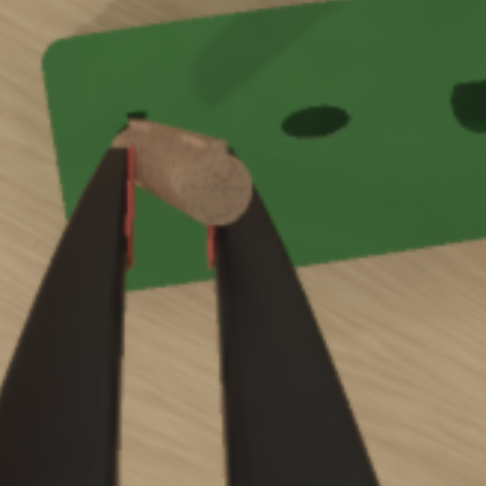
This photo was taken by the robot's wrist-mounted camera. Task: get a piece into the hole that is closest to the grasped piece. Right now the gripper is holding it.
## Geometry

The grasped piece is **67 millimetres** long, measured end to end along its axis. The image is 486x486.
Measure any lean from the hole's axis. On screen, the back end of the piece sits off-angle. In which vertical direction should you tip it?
Down

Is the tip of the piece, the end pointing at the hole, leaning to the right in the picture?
No

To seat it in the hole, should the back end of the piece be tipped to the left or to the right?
left

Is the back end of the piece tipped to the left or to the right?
right

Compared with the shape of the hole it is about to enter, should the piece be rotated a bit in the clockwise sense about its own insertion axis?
No

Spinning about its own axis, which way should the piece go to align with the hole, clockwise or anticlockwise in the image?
It should go anticlockwise.
